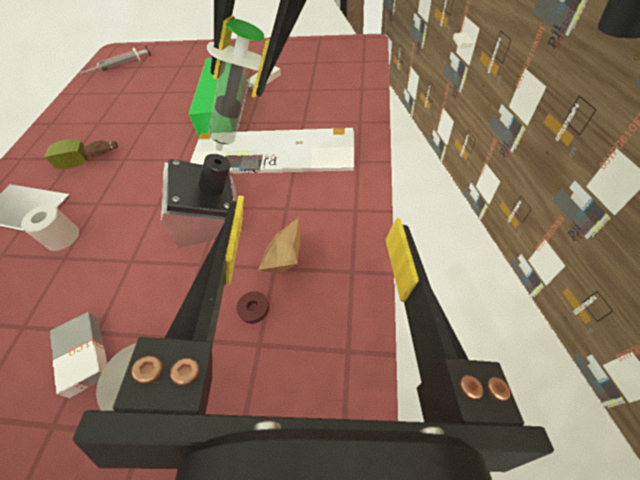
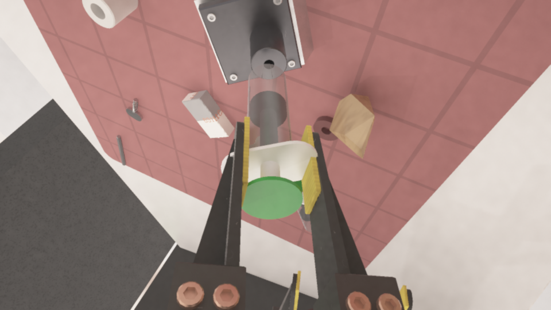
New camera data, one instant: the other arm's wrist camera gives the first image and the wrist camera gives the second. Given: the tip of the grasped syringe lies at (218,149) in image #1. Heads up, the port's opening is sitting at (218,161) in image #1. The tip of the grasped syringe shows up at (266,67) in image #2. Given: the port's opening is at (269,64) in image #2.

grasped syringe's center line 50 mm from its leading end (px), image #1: (233,83)
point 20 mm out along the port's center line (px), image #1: (224,139)
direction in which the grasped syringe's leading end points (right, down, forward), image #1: [-0.37, 0.63, 0.68]
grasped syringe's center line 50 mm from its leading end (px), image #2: (268,135)
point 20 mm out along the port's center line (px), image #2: (271,87)
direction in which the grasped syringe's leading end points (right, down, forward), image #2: [-0.03, -0.71, 0.70]
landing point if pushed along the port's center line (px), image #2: (266,58)
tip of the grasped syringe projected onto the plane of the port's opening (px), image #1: (216,158)
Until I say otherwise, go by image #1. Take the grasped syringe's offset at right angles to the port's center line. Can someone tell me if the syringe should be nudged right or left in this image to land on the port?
It should be nudged right.
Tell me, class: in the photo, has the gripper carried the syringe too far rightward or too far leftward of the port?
It has carried it too far leftward.
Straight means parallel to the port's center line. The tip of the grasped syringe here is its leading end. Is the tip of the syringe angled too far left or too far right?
Too far right
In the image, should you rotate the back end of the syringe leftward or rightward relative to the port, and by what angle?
Rightward, 2°
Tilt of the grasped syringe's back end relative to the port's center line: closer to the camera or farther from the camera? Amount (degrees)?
farther, 1°
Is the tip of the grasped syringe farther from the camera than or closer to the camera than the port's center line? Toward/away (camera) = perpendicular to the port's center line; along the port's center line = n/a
farther
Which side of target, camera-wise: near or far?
Far.
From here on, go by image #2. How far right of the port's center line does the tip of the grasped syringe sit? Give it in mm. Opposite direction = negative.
-1.3
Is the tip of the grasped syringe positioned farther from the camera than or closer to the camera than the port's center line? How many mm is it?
closer, 3.4 mm
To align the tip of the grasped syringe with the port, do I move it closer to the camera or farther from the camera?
farther
